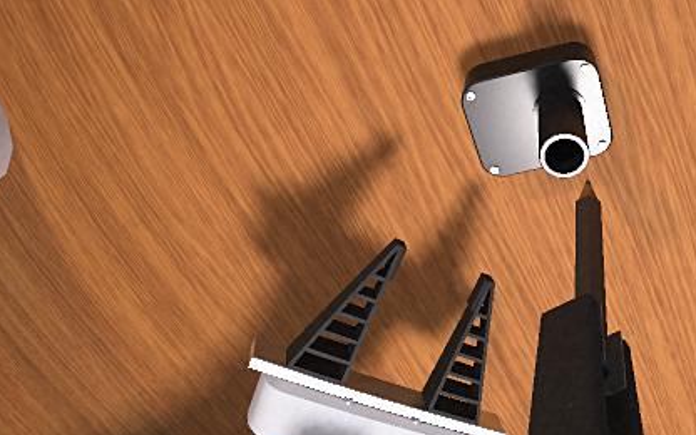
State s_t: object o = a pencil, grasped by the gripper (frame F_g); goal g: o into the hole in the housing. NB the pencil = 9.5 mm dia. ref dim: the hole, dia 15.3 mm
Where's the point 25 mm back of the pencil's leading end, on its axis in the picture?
(588, 217)

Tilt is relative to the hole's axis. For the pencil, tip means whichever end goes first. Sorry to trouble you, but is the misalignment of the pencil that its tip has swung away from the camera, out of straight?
Yes

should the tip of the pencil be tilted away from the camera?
no

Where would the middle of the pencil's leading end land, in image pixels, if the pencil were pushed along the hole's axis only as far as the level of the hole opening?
(583, 153)

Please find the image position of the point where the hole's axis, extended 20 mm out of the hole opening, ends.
(566, 182)

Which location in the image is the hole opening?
(564, 156)

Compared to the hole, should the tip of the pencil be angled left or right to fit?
Left.

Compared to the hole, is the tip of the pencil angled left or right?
Right.

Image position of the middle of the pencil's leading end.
(587, 180)

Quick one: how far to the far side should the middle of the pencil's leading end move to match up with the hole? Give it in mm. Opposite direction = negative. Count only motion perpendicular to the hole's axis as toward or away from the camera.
0

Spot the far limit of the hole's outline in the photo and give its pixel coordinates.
(566, 173)
